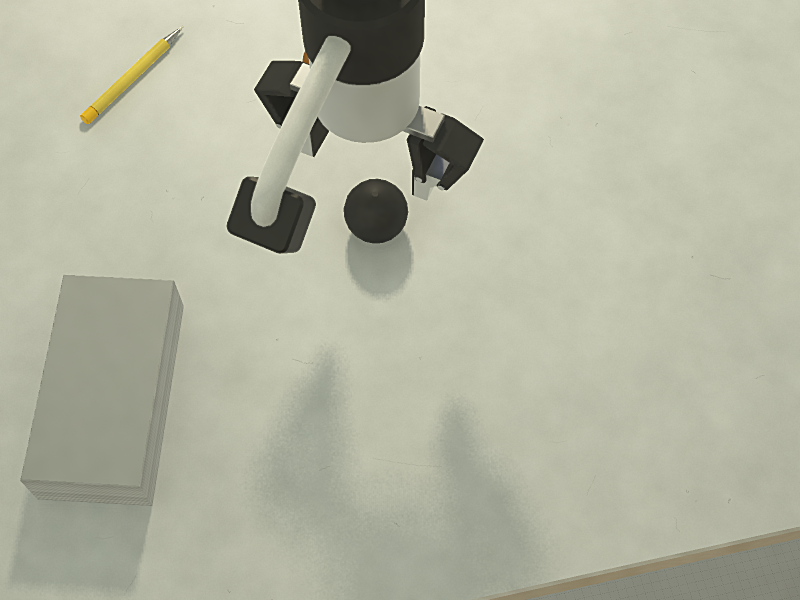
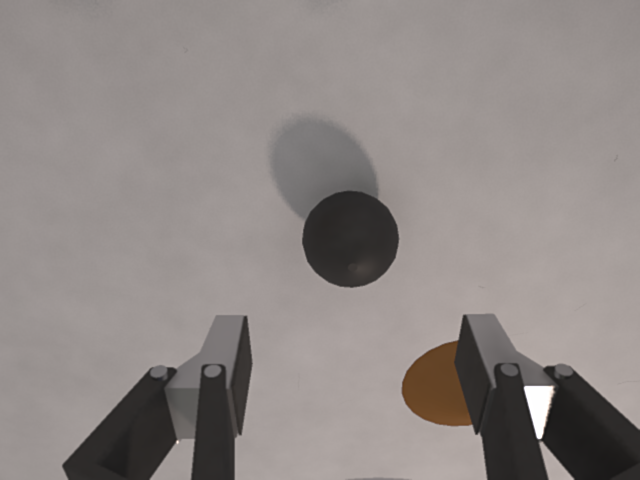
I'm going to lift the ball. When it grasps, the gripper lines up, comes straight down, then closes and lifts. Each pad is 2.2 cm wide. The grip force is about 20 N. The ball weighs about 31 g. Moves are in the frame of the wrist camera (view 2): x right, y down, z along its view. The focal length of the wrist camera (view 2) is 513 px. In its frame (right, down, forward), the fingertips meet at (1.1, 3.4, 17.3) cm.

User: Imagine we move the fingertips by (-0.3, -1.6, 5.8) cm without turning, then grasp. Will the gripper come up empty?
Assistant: Yes

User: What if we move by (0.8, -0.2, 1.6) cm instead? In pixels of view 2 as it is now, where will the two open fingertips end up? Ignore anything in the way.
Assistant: (276, 324) and (466, 323)

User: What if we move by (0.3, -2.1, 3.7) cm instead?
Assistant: (270, 271) and (441, 270)
